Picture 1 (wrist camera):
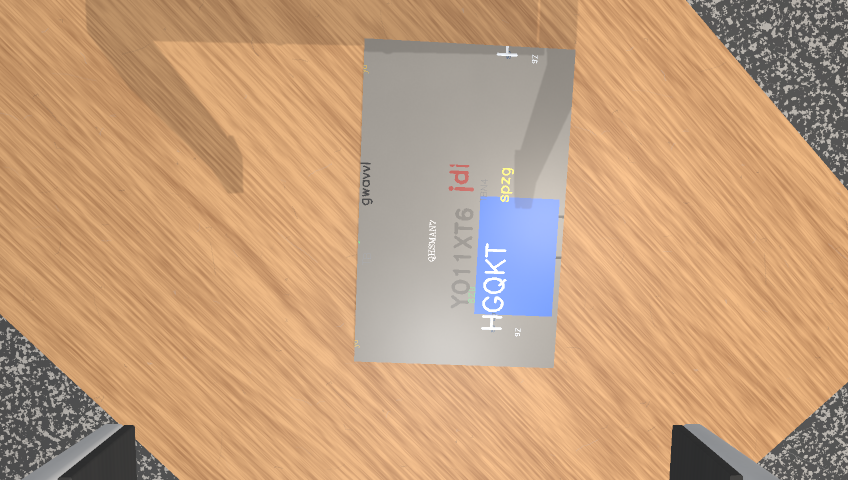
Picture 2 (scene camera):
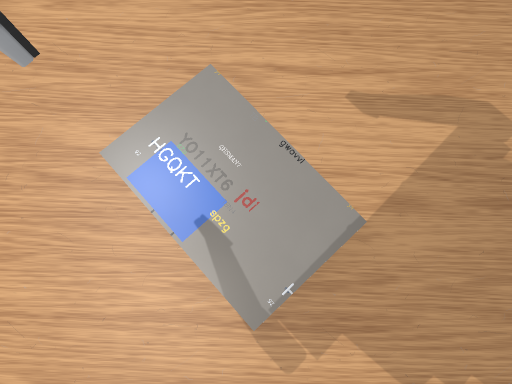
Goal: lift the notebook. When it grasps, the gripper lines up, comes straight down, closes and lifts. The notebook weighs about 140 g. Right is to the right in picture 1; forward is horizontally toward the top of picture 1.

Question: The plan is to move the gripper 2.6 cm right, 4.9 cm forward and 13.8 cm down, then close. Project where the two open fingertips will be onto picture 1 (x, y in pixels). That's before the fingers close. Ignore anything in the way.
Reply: [351, 201] and [575, 204]

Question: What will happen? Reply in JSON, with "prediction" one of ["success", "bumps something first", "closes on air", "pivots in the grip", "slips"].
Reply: {"prediction": "success"}

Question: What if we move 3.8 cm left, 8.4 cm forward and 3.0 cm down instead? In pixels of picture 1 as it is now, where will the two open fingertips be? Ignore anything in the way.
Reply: [26, 58] and [467, 67]

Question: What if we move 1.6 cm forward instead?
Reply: [133, 379] and [672, 380]

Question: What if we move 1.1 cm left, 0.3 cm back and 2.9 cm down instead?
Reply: [157, 408] and [568, 409]

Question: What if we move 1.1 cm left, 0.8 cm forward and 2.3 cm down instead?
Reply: [141, 378] and [578, 379]
